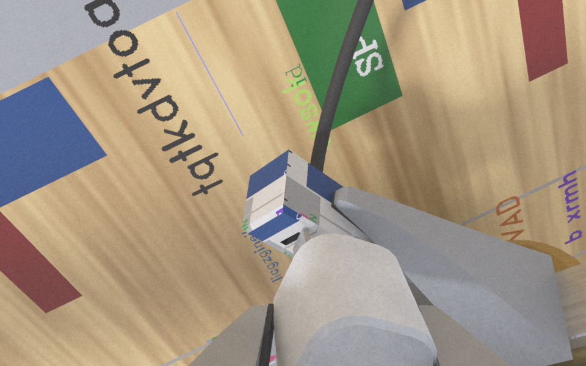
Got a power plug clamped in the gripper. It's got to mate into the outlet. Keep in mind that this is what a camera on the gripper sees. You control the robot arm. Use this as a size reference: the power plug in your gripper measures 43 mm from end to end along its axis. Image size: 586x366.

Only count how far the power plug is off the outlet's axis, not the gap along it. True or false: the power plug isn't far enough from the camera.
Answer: True

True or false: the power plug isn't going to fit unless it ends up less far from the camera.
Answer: False

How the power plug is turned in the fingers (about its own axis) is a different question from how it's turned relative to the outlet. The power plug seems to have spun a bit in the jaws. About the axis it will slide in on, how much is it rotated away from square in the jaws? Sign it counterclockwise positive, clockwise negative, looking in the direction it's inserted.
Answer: -25°

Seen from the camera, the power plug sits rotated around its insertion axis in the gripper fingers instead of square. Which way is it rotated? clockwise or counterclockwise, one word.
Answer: clockwise

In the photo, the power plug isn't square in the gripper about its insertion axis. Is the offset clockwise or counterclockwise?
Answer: Clockwise

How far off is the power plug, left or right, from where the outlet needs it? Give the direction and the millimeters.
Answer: 3.3 mm right

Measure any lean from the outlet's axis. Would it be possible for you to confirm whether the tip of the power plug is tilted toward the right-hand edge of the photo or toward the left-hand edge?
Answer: It is tilted toward the left-hand edge.

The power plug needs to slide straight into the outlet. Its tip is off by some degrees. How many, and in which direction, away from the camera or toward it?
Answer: 23 degrees, away from the camera.

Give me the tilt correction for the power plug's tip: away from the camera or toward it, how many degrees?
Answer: Toward the camera, 23°

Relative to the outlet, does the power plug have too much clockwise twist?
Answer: No.

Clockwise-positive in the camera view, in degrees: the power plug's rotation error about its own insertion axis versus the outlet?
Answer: -20°

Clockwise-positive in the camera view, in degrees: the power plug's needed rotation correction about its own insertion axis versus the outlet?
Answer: 20°
